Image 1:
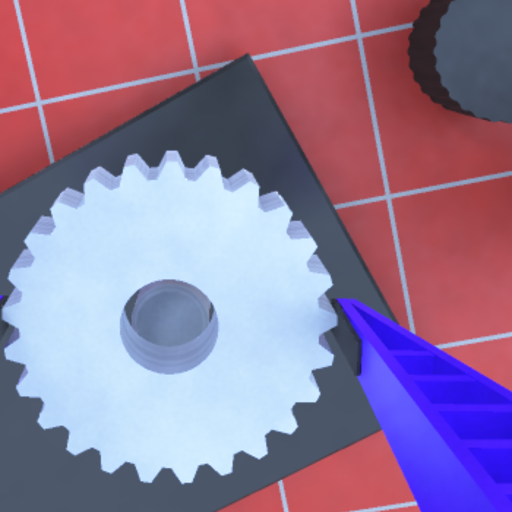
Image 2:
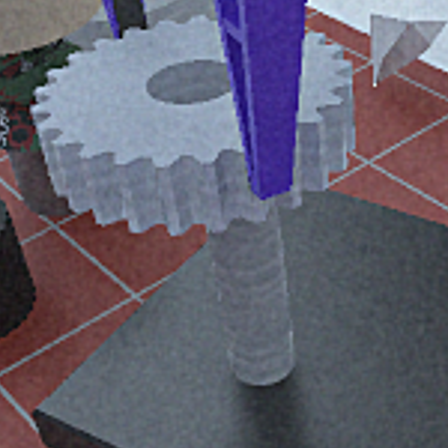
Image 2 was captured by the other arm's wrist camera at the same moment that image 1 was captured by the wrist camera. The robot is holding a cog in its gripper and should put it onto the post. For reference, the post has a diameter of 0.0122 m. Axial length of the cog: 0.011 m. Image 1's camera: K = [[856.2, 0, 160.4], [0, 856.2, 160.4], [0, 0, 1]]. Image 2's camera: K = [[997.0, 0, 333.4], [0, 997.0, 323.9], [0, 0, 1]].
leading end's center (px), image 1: (169,302)
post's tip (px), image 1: (169,324)
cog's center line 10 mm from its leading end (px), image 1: (169,325)
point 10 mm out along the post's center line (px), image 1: (165,346)
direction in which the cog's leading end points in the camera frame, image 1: [0.01, -0.15, 0.99]
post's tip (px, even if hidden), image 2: (232,154)
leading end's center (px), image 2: (203,146)
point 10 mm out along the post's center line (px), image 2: (224,98)
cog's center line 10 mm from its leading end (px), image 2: (193,86)
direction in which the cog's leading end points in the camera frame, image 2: [0.06, 0.76, 0.65]
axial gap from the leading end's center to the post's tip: 0.32 cm
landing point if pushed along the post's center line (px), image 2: (206,163)
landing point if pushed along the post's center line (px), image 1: (170,296)

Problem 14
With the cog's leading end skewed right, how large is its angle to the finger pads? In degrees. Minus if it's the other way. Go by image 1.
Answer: 0

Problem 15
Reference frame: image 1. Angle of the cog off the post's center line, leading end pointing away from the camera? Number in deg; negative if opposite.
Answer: -1

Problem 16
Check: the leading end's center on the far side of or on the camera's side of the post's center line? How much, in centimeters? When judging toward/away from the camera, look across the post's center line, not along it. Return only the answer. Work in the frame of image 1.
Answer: camera's side, 0.43 cm

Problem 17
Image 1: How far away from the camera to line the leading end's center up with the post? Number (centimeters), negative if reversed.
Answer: 0.43

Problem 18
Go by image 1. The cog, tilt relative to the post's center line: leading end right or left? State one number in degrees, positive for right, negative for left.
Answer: -3
